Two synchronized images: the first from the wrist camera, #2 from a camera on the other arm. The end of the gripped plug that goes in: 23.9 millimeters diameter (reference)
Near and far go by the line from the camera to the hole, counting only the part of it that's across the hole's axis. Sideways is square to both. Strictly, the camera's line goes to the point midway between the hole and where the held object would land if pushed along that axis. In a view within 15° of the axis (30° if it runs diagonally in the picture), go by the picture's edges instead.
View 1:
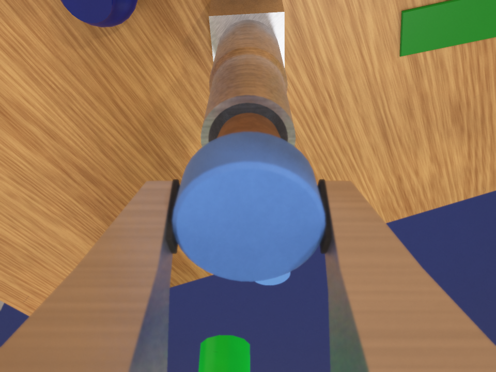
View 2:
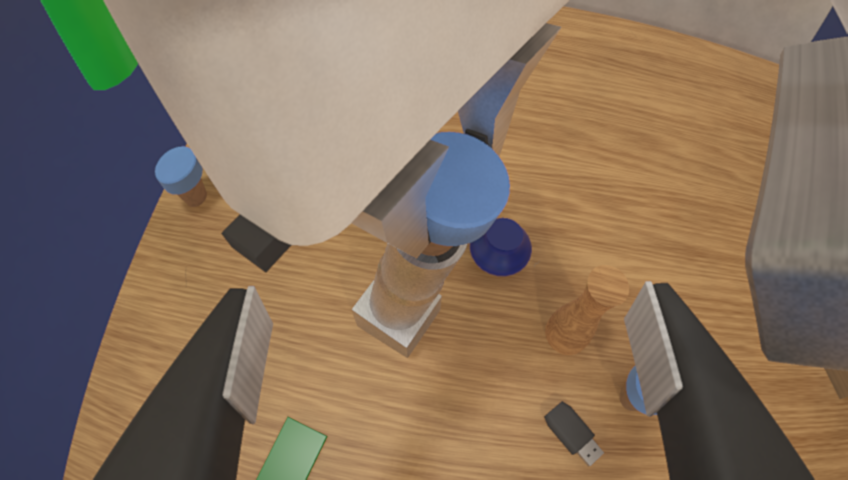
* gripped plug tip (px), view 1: (248, 141)
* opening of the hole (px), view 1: (248, 140)
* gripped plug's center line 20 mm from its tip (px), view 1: (248, 175)
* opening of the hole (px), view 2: (430, 232)
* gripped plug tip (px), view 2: (431, 232)
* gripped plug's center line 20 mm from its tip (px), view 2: (442, 209)
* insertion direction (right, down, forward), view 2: [-0.17, 0.38, 0.91]
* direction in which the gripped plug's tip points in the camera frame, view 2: [-0.17, 0.38, 0.91]
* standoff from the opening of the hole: 1.1 mm
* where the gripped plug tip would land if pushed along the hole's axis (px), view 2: (430, 233)
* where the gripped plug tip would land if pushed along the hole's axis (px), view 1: (248, 139)
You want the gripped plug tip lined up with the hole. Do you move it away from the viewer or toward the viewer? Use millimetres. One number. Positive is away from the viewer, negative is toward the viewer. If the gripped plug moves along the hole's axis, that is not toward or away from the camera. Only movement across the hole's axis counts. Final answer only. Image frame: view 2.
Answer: 0.2
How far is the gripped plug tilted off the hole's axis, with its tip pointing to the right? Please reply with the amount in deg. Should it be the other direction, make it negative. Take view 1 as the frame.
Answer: 0
